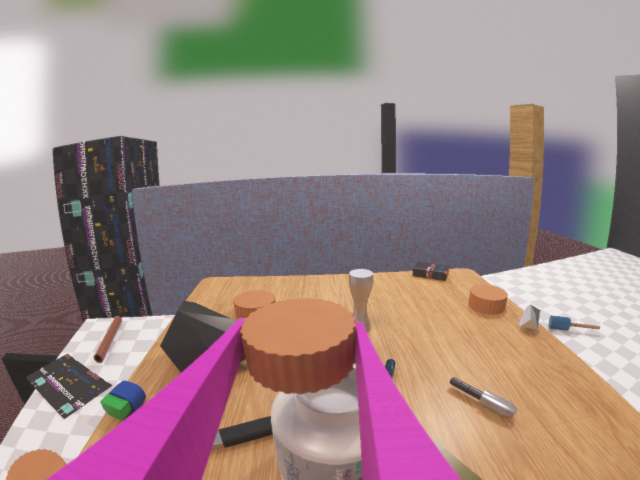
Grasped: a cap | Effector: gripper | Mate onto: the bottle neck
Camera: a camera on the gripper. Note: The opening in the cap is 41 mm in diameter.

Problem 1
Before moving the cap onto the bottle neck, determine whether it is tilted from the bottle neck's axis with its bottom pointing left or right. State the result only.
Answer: right

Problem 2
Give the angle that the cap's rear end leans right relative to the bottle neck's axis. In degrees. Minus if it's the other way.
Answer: -2

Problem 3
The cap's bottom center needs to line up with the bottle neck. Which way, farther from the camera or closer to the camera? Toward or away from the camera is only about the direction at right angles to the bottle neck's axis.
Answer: farther

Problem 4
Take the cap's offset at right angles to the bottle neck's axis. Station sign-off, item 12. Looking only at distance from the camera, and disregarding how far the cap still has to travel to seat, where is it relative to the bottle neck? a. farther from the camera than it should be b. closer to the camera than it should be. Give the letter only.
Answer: b

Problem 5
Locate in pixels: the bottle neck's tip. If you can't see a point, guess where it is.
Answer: (336, 385)

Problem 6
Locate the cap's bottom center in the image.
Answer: (301, 358)

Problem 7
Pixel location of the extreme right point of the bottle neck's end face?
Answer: (375, 382)

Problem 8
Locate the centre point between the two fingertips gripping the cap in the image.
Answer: (300, 328)

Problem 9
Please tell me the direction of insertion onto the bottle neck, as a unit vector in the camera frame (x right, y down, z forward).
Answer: [0.02, 0.96, 0.26]

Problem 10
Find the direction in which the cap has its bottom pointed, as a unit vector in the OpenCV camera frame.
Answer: [0.05, 0.96, 0.26]

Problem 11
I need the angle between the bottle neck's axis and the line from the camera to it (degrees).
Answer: 49

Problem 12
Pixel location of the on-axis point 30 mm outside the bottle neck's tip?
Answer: (336, 332)

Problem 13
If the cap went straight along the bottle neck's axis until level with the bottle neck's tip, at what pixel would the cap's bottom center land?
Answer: (303, 394)
